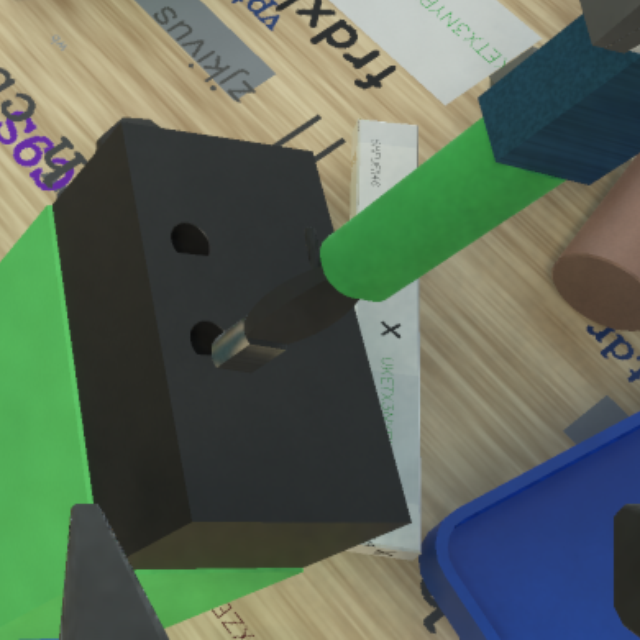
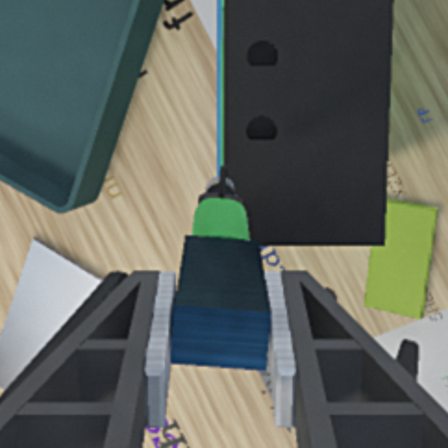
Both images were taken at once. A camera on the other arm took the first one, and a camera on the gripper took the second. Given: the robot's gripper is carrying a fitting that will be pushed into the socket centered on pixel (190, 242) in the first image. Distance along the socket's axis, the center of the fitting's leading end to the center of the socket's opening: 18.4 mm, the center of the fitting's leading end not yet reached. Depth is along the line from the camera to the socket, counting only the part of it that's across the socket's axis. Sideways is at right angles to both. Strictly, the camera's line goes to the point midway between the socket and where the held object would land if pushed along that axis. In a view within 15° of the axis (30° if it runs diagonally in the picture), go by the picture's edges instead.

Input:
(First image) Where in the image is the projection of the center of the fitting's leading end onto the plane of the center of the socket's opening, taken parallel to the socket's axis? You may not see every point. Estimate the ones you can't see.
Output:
[166, 405]
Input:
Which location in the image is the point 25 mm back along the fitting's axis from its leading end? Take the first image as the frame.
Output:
[342, 278]
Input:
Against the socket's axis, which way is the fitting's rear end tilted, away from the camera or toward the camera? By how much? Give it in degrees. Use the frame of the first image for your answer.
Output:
0 degrees
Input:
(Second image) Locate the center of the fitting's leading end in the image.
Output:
[219, 190]
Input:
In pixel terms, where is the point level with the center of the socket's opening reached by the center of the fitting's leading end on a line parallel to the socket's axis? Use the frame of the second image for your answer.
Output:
[220, 175]
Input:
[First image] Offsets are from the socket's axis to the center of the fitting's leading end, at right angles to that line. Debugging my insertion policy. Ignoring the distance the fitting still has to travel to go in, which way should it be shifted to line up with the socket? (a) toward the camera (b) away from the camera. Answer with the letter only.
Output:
b
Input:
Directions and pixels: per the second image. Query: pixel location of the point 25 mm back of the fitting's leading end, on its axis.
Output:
[219, 216]
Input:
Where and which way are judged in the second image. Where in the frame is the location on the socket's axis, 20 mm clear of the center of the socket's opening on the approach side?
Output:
[266, 61]
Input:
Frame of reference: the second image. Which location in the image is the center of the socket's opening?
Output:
[262, 56]
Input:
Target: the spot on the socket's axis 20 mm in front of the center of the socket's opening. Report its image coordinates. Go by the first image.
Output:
[257, 181]
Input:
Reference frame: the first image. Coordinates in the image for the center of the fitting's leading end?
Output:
[231, 358]
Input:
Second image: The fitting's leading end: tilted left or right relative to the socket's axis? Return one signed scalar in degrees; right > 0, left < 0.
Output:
0
